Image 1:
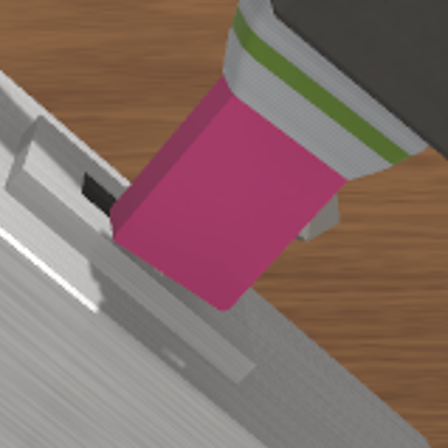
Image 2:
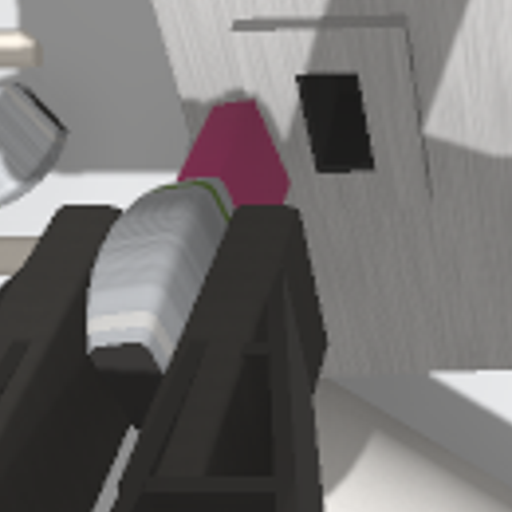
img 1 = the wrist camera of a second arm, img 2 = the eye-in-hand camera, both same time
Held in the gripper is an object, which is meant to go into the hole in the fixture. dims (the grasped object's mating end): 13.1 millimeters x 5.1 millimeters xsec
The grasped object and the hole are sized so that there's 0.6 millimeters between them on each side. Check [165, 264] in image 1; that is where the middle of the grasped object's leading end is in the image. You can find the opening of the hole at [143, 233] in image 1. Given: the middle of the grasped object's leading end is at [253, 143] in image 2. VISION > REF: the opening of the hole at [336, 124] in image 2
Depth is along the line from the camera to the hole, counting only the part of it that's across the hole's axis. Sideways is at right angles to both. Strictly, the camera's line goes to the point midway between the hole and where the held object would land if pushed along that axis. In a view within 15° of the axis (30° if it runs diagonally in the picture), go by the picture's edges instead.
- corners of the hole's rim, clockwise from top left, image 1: [89, 177], [195, 268], [198, 291], [86, 196]
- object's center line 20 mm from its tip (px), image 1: [314, 94]
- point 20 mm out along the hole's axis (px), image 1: [287, 82]
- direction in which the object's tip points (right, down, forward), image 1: [-0.62, 0.70, 0.35]
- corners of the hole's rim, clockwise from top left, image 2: [301, 78], [353, 77], [369, 167], [320, 169]
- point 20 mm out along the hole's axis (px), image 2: [312, 233]
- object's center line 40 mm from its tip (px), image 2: [152, 376]
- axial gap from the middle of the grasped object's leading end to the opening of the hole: 1.8 mm
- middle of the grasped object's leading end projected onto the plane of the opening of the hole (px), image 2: [256, 134]
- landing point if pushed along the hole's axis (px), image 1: [152, 277]

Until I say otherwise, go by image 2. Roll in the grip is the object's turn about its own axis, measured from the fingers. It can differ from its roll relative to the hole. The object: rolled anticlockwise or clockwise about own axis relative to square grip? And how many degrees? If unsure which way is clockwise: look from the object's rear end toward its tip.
anticlockwise, 10°

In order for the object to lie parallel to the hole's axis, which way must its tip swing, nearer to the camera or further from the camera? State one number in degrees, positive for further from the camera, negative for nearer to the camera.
-2

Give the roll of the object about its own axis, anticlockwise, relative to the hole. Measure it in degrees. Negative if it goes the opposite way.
10

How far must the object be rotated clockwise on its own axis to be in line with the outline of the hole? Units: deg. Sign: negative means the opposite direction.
10

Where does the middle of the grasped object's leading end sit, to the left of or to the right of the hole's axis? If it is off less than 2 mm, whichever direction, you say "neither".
left

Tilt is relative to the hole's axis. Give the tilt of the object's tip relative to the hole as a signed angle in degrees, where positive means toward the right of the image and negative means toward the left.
+4°

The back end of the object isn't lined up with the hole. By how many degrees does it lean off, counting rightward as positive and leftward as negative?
-4°

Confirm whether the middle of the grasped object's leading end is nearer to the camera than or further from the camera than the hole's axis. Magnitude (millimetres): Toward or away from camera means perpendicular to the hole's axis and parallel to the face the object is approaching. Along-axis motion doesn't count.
further, 4.6 mm

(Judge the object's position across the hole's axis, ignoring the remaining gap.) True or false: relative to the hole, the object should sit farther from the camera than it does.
False

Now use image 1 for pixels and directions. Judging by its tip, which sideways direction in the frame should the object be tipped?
Left

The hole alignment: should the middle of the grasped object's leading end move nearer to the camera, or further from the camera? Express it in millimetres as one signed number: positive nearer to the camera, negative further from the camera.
-9.5
